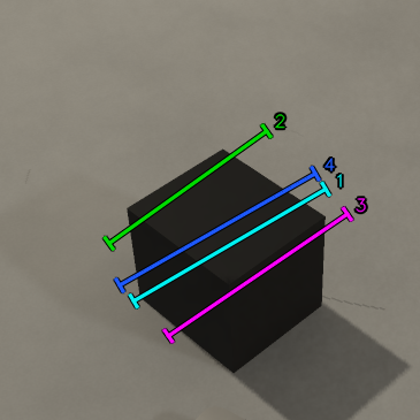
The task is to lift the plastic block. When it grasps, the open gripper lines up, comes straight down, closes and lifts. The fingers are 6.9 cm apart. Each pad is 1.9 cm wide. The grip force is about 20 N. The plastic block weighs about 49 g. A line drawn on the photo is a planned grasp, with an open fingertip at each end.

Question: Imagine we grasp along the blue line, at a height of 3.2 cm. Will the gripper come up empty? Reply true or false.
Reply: false
